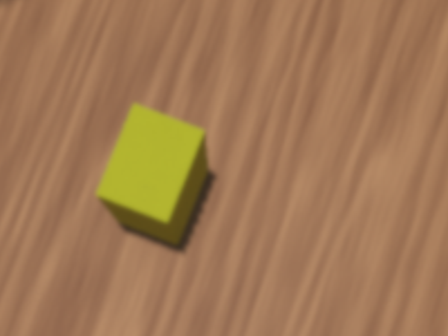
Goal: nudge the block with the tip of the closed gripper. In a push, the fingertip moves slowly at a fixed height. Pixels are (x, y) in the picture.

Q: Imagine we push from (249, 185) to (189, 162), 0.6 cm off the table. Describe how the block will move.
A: It slides, and turns counterclockwise by about 45° (seen from above).

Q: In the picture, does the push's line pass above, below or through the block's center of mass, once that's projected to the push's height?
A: Above it

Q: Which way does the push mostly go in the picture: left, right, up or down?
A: left
